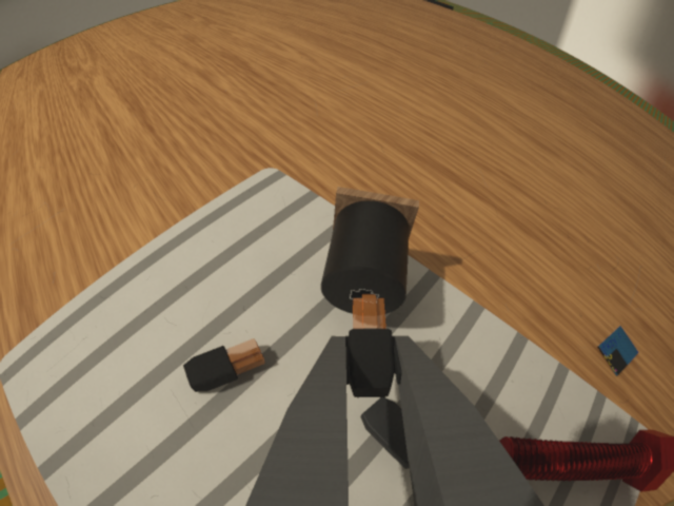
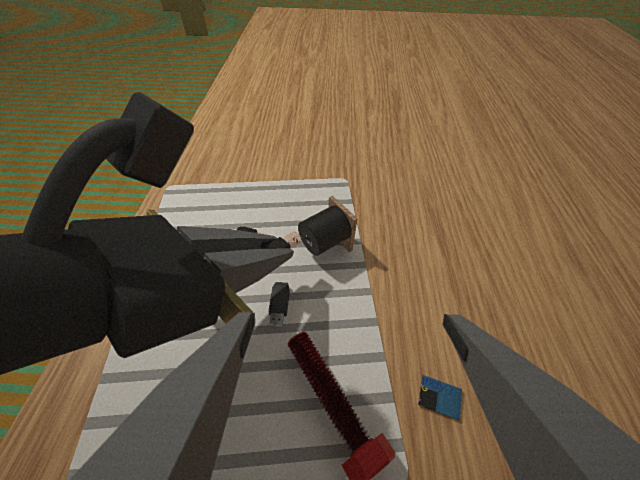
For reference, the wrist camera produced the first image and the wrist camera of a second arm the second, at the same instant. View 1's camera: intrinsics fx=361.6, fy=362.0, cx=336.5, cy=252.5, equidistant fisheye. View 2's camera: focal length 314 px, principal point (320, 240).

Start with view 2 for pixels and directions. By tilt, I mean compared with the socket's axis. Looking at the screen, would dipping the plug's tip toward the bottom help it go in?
Yes
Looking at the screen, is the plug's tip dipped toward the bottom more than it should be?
No
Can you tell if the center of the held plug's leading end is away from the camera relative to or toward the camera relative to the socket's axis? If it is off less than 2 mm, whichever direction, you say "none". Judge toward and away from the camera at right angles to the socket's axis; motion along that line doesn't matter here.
Toward
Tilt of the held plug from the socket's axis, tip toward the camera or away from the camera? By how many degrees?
Away, 8°
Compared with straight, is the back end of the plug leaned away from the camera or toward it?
Toward the camera
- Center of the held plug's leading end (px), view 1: (368, 302)
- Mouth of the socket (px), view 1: (364, 296)
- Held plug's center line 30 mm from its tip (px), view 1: (371, 373)
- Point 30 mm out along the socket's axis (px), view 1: (355, 358)
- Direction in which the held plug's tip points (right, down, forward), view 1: [0.01, -0.73, 0.68]
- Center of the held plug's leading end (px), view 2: (297, 236)
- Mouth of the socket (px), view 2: (308, 240)
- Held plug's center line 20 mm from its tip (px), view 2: (281, 247)
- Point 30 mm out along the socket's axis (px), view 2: (283, 254)
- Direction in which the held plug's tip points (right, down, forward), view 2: [0.71, -0.49, 0.51]
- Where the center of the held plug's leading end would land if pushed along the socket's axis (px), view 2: (308, 230)
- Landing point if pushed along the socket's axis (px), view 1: (371, 275)
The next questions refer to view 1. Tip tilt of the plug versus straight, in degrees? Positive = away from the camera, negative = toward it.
+4°
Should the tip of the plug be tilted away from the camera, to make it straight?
No
